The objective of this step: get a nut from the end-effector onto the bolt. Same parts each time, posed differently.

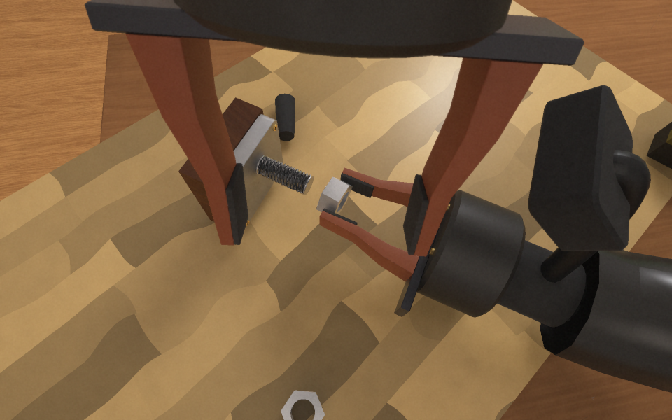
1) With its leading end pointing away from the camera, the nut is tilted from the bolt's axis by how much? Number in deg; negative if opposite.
2.0
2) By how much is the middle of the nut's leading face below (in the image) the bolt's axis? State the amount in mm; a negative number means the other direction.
0.0
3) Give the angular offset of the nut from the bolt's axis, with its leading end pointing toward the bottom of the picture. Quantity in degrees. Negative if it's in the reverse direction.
-3.9
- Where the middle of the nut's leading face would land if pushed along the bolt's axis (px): (308, 185)
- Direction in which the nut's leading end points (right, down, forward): [-0.87, -0.46, 0.17]

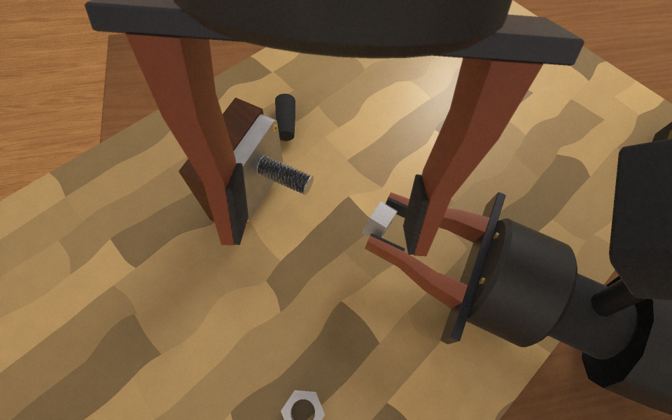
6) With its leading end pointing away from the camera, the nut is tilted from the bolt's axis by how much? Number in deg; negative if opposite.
2.7
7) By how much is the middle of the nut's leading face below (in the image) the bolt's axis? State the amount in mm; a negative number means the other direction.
2.2
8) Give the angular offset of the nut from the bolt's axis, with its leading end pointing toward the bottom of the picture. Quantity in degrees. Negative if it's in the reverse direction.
-7.1
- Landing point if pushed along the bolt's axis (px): (309, 188)
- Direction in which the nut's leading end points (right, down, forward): [-0.84, -0.51, 0.18]

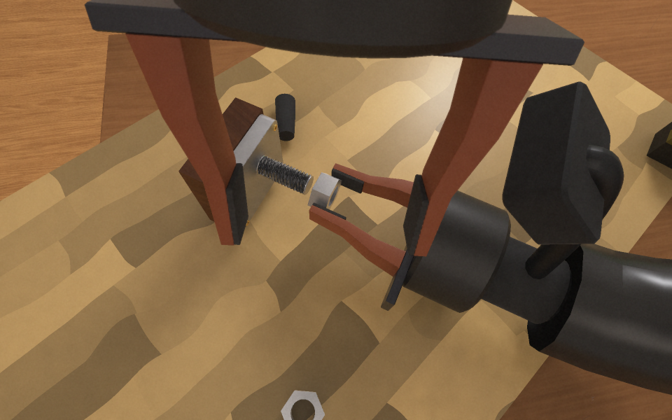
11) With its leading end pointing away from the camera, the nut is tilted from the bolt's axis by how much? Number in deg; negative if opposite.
0.0
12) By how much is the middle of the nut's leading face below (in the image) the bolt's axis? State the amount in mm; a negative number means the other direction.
0.0
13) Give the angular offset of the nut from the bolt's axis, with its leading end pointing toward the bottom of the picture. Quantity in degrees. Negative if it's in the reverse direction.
0.0
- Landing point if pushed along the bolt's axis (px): (309, 185)
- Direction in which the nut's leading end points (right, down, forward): [-0.90, -0.41, 0.14]

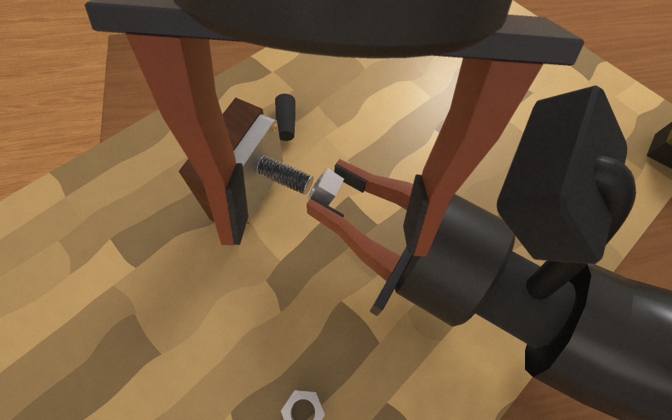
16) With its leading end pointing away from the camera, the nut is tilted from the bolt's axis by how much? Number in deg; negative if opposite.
-18.9
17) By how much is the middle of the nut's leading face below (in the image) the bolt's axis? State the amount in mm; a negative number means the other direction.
-3.8
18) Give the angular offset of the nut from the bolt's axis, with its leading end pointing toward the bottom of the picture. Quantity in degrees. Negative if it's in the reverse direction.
-7.0
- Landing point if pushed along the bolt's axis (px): (308, 179)
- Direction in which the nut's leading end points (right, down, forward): [-0.84, -0.50, -0.19]

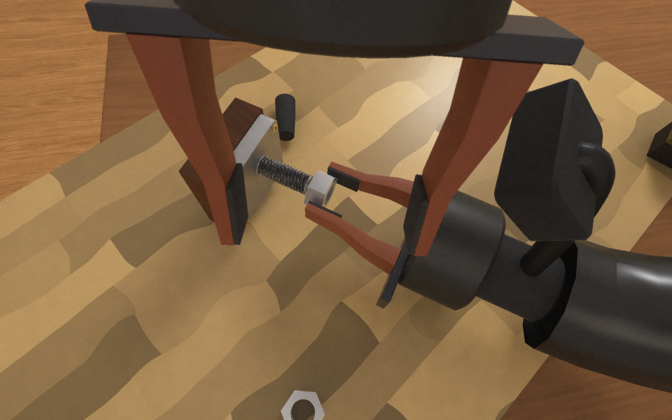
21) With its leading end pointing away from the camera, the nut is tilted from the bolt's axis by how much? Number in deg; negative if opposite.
0.0
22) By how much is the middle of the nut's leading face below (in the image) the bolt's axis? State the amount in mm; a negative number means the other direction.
0.0
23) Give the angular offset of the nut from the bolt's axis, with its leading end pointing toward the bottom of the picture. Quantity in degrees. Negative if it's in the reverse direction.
0.0
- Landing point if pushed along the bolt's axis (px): (309, 185)
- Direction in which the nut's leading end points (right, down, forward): [-0.90, -0.41, 0.14]
